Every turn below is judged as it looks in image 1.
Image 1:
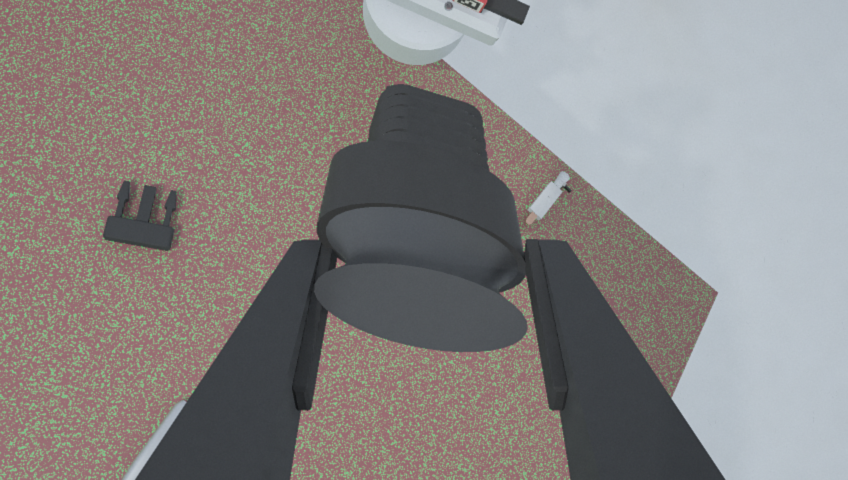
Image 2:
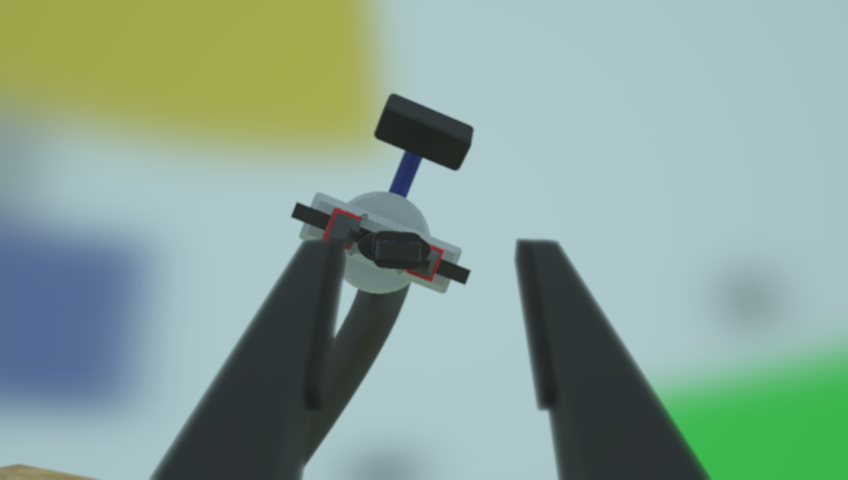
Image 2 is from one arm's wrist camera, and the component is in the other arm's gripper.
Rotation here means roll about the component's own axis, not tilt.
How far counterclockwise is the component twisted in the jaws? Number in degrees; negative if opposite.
-18
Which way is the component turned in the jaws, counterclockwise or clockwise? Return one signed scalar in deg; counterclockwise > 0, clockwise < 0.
-18
